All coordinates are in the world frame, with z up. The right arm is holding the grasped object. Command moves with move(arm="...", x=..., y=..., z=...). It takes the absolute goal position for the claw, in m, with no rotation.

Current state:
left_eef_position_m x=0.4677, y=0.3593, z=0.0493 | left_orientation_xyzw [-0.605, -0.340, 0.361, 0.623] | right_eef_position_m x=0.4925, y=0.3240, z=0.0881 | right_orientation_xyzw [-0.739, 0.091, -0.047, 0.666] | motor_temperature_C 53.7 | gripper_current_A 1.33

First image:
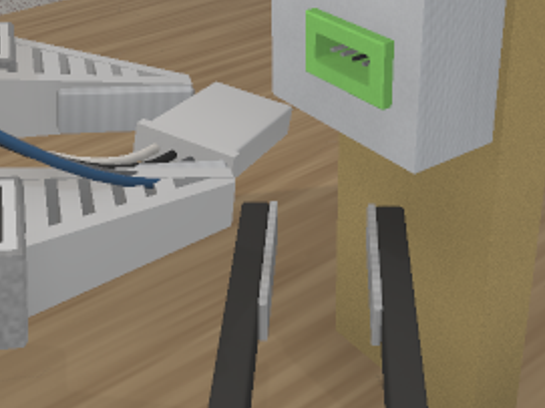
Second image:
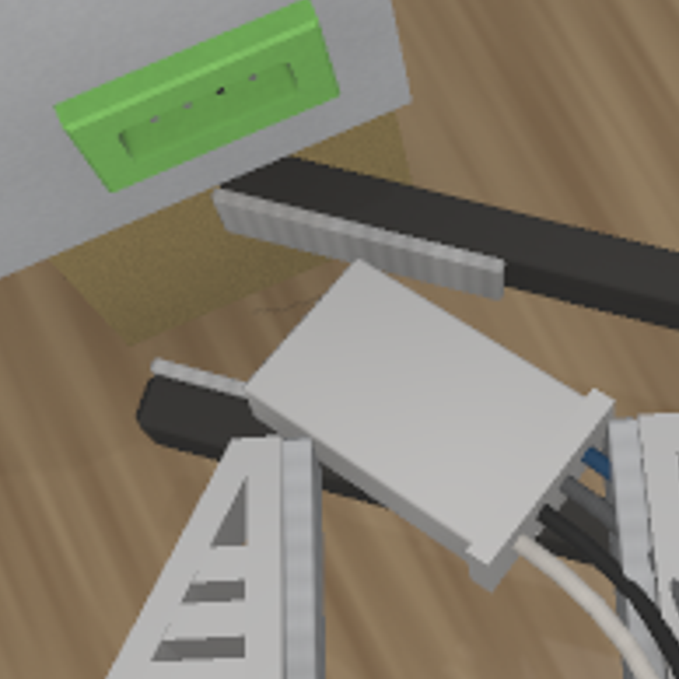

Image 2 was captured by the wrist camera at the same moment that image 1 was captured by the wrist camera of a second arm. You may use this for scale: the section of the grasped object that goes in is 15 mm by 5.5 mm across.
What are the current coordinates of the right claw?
x=0.4925, y=0.3240, z=0.0881
